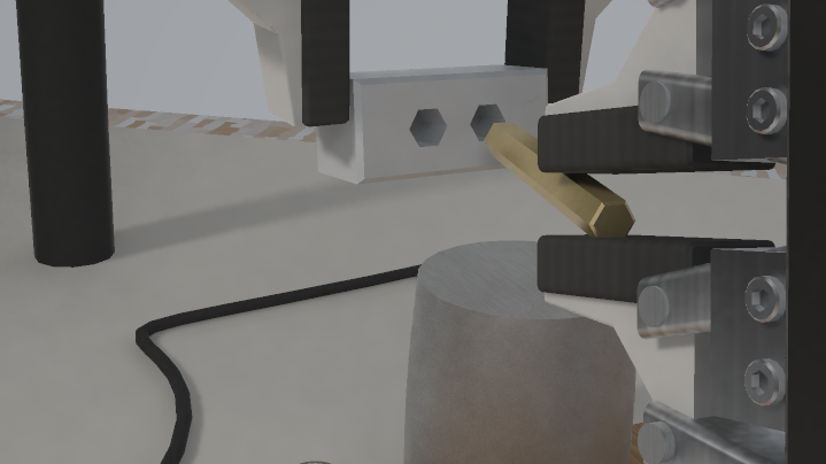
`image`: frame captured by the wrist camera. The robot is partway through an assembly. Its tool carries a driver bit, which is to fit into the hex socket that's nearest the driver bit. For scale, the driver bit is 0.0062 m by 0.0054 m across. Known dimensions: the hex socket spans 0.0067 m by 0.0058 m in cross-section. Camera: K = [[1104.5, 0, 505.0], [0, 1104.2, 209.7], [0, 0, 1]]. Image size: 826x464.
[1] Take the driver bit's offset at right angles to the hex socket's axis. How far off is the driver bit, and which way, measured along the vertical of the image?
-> 2 mm toward the bottom
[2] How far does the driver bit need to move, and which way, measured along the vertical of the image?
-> 2 mm toward the top
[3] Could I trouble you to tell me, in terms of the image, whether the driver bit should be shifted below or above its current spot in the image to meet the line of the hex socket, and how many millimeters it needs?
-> Above, 2 mm
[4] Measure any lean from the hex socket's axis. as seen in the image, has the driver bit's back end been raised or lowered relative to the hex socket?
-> it's been lowered.
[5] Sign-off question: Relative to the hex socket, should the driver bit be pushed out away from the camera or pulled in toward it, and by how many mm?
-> Out away from the camera, 1 mm
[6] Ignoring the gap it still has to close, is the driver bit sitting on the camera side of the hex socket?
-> Yes
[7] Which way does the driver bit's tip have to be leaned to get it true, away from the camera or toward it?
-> Toward
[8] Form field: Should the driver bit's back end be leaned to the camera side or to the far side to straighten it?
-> The back end should be leaned 12° to the far side.
